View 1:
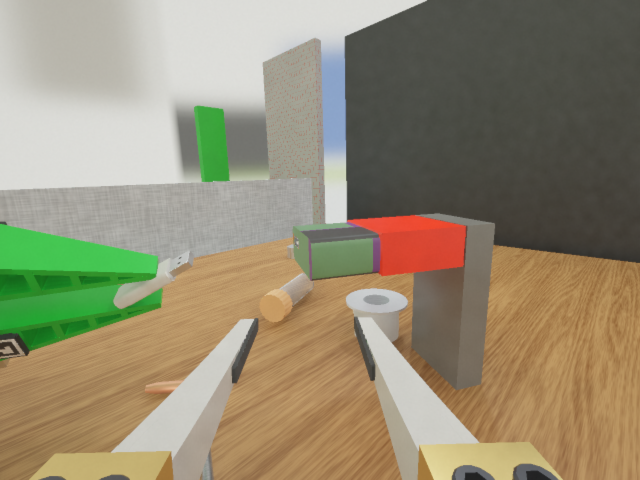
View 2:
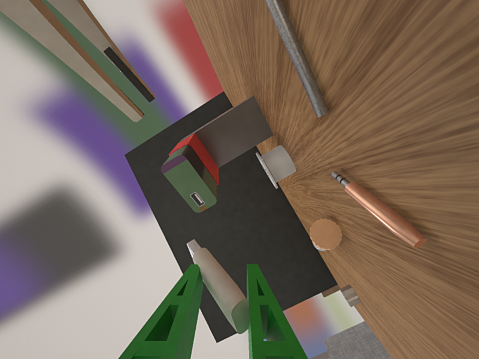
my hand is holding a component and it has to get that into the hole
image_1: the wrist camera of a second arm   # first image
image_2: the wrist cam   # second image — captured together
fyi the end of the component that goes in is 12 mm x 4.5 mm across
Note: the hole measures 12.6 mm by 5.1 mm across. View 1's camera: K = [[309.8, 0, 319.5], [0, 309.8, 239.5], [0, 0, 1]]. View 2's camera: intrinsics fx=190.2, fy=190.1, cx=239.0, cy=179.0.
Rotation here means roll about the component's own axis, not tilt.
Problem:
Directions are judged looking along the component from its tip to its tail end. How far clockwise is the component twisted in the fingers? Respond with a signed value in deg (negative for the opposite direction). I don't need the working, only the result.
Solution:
14

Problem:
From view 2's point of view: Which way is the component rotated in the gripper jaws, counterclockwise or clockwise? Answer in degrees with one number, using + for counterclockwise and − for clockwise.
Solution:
14

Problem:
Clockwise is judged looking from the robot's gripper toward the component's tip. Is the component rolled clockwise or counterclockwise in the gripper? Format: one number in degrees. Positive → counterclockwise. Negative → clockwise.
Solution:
14

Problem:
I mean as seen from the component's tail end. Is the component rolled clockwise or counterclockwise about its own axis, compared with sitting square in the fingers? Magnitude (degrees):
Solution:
counterclockwise, 14°
